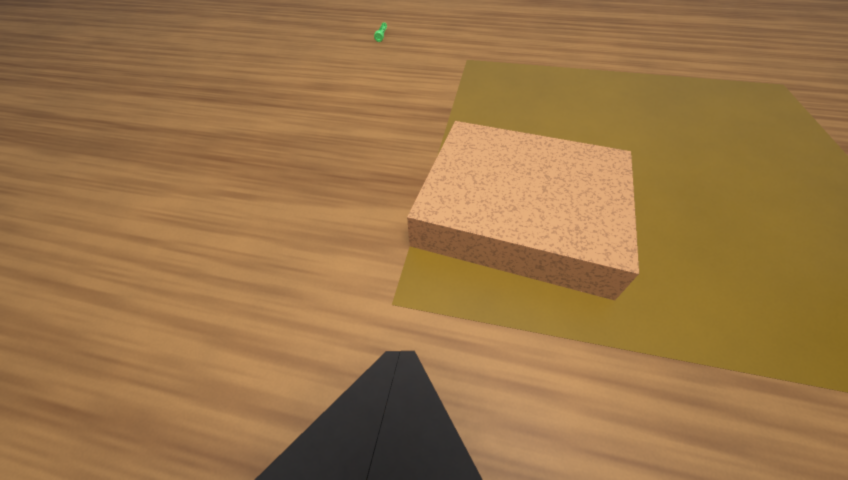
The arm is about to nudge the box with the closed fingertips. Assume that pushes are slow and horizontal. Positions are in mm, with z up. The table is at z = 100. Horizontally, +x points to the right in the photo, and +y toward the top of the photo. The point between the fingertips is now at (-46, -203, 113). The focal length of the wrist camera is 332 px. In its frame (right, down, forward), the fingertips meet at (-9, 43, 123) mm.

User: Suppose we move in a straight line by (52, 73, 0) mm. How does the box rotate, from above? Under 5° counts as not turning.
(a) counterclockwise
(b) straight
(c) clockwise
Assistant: b

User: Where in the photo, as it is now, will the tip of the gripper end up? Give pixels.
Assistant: (511, 210)

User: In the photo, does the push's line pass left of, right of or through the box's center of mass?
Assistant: Through it

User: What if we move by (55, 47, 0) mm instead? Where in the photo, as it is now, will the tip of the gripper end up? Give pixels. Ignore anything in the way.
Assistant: (525, 252)
